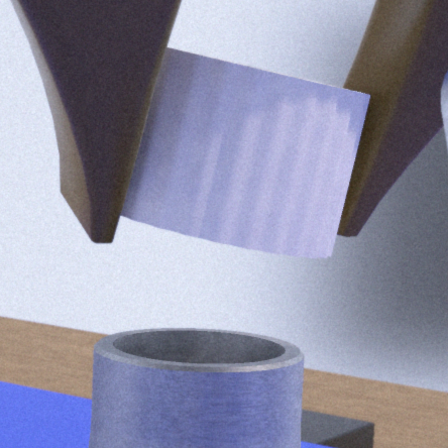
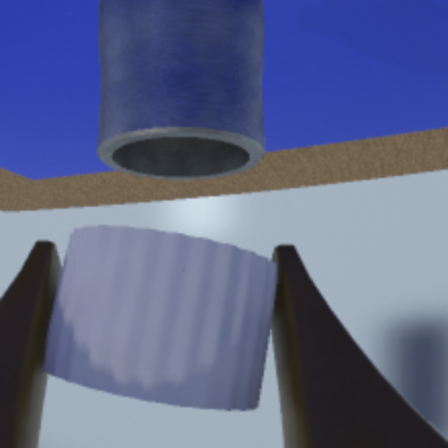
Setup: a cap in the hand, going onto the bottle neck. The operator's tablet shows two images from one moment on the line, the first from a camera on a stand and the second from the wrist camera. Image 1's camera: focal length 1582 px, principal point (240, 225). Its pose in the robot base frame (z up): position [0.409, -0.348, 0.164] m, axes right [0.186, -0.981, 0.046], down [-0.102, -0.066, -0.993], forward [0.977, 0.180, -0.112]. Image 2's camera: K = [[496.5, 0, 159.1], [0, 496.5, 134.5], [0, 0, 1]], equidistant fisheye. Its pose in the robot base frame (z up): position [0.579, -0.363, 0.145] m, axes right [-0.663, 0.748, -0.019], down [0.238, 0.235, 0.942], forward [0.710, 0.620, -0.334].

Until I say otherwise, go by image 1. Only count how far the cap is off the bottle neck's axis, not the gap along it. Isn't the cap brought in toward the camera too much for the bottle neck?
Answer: No
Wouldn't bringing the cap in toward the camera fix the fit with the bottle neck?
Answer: Yes
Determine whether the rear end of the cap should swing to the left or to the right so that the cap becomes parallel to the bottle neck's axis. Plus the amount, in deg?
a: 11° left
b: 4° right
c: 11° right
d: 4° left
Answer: a
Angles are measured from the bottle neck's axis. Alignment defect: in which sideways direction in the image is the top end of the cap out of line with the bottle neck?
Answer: Right
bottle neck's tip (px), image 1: (199, 346)
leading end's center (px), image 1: (208, 225)
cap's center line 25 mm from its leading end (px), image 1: (245, 67)
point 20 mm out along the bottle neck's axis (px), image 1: (204, 218)
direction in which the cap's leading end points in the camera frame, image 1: [-0.23, 0.97, 0.10]
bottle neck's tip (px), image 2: (180, 159)
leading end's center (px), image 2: (173, 256)
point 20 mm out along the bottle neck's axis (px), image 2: (179, 263)
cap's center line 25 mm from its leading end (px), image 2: (148, 388)
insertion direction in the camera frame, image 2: [0.02, -0.94, 0.33]
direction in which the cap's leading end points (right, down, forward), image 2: [0.18, -0.89, 0.41]
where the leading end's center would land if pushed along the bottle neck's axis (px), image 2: (174, 160)
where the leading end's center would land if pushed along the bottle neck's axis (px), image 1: (202, 344)
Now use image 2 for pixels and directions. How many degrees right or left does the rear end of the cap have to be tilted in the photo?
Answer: 9° right.
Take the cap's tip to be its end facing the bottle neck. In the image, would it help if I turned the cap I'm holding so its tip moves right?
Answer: No
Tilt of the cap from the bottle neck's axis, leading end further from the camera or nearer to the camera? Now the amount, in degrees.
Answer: further, 5°
